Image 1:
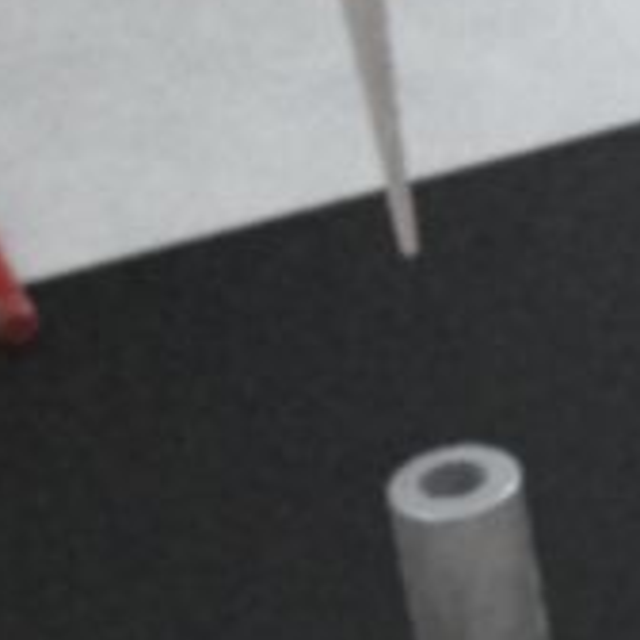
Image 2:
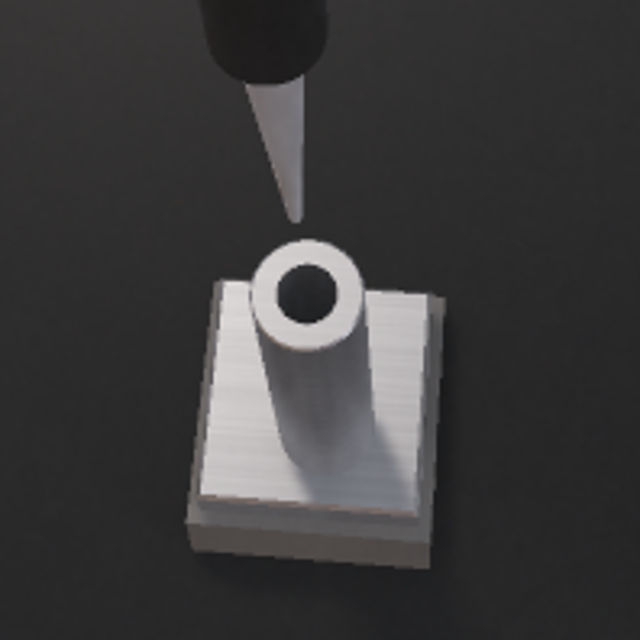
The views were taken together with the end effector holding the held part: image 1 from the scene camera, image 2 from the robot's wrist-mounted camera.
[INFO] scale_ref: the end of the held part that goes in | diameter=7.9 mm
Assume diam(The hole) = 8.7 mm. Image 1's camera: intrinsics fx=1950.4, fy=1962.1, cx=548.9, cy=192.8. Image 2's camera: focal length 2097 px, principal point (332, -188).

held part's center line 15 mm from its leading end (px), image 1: (387, 130)
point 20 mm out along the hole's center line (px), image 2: (299, 245)
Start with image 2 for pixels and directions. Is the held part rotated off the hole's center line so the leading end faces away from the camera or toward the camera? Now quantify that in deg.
0°
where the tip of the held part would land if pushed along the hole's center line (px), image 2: (306, 293)
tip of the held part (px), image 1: (410, 251)
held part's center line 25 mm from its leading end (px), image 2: (284, 141)
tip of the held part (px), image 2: (295, 217)
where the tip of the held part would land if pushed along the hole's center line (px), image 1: (453, 479)
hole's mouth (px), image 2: (306, 293)
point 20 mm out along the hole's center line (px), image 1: (425, 331)
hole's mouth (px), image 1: (453, 479)
